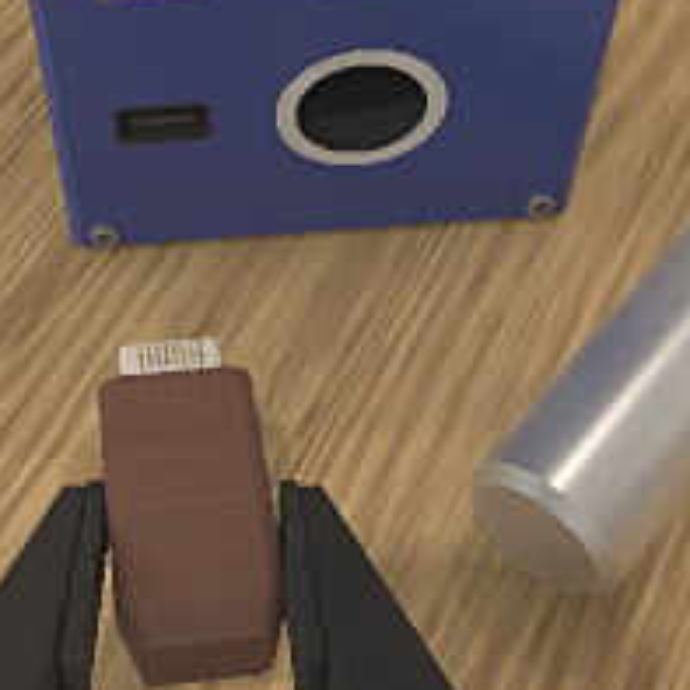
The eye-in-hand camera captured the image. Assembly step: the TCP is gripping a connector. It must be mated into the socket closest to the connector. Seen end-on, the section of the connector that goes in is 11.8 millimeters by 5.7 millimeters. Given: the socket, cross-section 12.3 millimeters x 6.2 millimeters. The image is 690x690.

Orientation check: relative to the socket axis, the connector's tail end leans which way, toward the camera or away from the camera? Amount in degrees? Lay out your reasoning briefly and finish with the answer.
If it were straight, the connector would be seen about 58° from end-on
It's seen about 52° from end-on
Its tail end leans 58 - 52 = 6° toward the camera, so its tip points away from the camera
Final answer: toward, 6 deg
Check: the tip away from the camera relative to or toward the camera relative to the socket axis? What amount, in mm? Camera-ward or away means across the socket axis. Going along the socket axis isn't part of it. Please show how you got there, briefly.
Tip at (169, 355), socket at (163, 124)
Gap along the axis ≈ 42.4 mm
Pushed straight in, it lands at (155, 96)
Its miss has a component of 27.7 px toward the camera
Scale that way ≈ 4.72 px/mm
Offset = 27.7 / 4.72 = 5.9 mm
Final answer: toward, 5.9 mm
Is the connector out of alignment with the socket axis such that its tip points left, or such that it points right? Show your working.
Tip at (169, 355)
30 mm back along its center line: (197, 575)
If it were straight, that would be at (181, 590)
The difference has a component of 15.9 px right
At about 9.3 px/mm, that's 15.9 / 9.3 = 1.7 mm
Its tail end leans asin(1.7 / 30) = 3° that way, so its tip points left
Final answer: left
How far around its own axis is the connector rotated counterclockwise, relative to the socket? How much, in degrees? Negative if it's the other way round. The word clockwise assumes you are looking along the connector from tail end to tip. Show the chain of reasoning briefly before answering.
Across its tip, its midline runs from (121, 359) to (217, 350)
Matched to the socket, that would run from (121, 360) to (217, 349)
So it's rolled about 2° clockwise
Final answer: -2
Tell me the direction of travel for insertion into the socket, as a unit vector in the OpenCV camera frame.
[-0.05, -0.77, 0.63]
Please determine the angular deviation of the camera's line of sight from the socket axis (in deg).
49 deg
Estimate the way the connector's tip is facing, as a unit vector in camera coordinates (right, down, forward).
[-0.11, -0.70, 0.71]
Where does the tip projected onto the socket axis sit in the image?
(177, 380)
